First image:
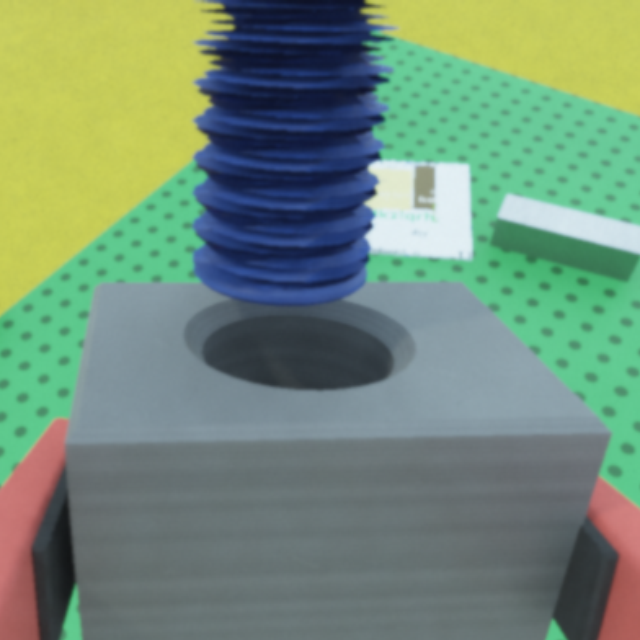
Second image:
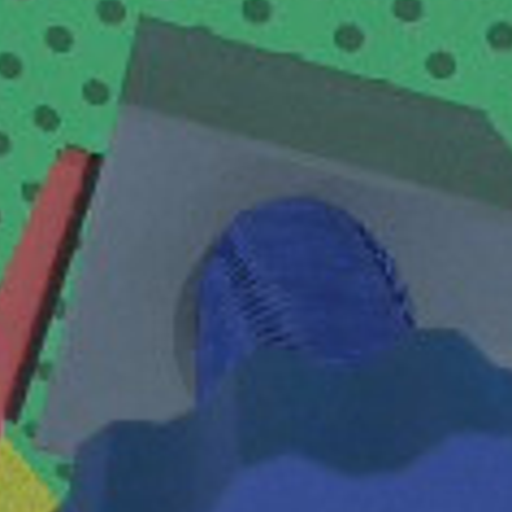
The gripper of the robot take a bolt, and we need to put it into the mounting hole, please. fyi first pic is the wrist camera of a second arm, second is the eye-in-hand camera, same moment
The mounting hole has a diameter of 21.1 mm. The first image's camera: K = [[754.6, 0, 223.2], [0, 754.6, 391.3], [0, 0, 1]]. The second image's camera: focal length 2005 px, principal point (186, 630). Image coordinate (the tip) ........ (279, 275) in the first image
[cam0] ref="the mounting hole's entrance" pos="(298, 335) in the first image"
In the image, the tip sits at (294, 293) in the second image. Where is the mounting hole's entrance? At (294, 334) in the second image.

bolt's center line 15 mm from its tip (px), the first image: (288, 136)
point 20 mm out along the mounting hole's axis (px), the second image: (303, 389)
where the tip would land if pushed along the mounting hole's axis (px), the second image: (292, 282)
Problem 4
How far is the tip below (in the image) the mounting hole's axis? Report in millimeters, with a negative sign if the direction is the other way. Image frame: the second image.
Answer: -5
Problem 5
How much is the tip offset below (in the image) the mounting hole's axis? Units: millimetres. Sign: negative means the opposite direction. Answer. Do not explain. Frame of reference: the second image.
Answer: -5
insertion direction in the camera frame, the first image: [-0.03, 0.88, 0.48]
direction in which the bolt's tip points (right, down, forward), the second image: [0.00, -0.39, 0.92]
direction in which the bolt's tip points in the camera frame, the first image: [-0.03, 0.88, 0.48]
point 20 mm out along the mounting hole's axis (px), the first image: (314, 146)
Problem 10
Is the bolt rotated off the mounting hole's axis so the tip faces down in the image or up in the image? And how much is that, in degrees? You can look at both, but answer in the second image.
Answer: 0°
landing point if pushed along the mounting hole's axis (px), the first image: (276, 316)
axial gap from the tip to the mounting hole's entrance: 5 mm
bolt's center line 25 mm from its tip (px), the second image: (307, 360)
